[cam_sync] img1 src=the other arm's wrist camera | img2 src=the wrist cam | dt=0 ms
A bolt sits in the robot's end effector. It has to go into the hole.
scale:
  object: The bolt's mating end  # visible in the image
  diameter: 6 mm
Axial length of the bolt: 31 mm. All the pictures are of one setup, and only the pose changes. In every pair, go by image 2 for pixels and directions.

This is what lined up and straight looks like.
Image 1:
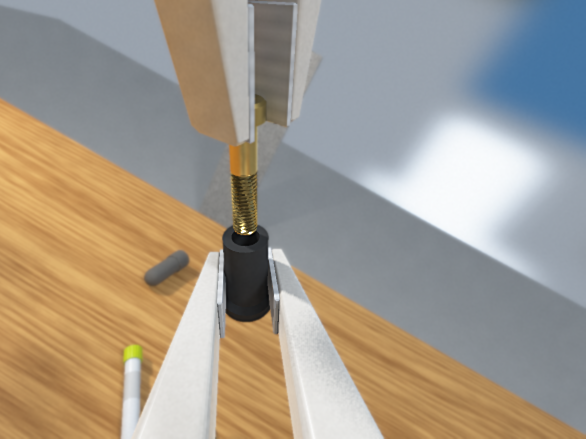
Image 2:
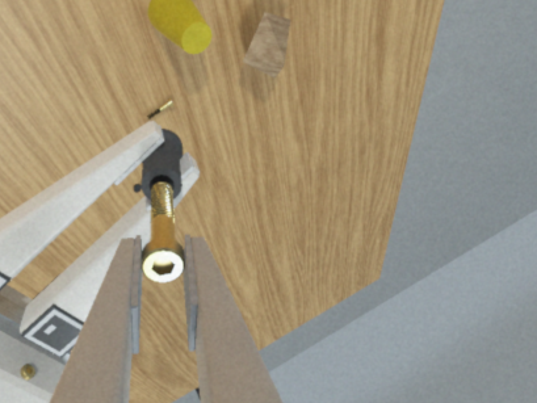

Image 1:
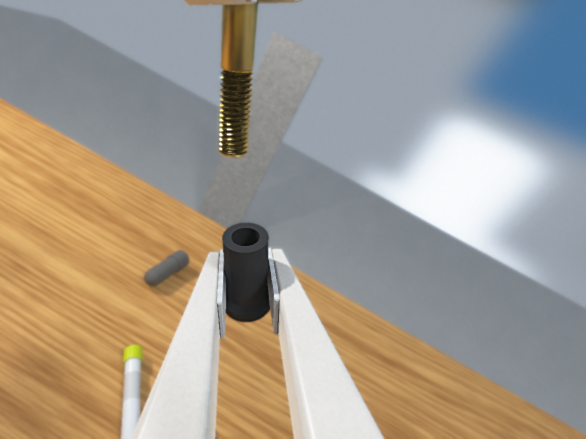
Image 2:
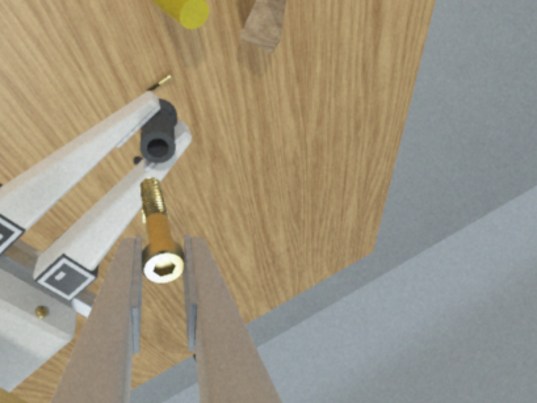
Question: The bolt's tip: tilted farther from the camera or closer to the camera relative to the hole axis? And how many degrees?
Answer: 1° closer
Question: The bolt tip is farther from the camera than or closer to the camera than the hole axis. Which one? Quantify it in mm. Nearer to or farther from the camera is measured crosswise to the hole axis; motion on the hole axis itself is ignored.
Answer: 1 mm closer
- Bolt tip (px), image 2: [150, 185]
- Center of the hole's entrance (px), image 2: [157, 148]
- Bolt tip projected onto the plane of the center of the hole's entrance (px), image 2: [151, 145]

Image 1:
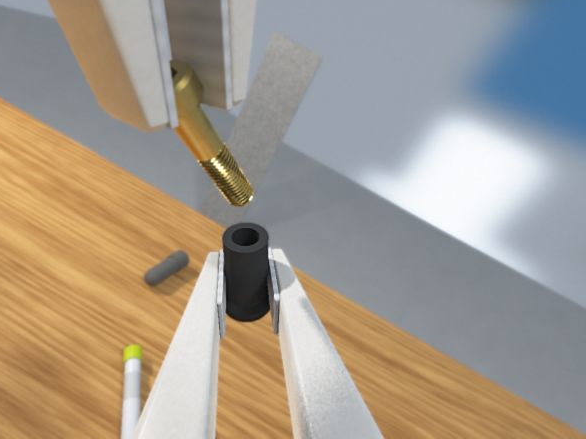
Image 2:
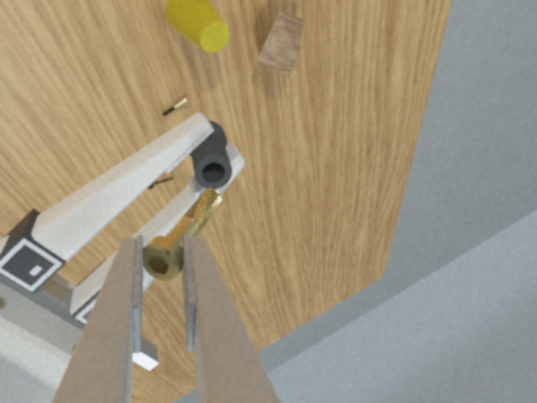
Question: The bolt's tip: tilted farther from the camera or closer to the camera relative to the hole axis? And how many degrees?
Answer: 9° farther
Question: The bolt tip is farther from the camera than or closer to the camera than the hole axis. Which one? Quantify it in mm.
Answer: 0 mm
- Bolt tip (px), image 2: [213, 197]
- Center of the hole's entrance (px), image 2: [213, 172]
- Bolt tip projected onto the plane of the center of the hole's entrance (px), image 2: [208, 174]
